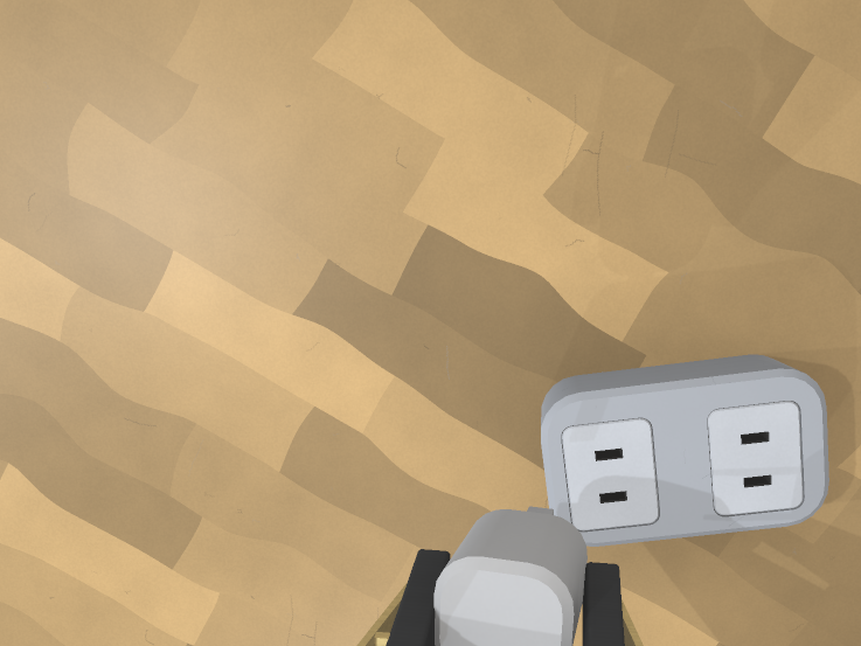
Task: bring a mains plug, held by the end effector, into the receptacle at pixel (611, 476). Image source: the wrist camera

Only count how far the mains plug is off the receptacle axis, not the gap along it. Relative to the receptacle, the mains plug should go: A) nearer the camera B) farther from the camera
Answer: A
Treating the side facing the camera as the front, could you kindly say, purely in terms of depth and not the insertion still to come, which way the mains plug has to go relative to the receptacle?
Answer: Toward the front
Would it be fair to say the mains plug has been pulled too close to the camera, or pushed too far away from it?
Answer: pushed
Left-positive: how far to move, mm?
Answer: -21 mm
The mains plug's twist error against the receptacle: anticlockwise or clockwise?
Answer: The twist error is clockwise.
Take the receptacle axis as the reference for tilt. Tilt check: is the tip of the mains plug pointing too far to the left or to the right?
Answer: right
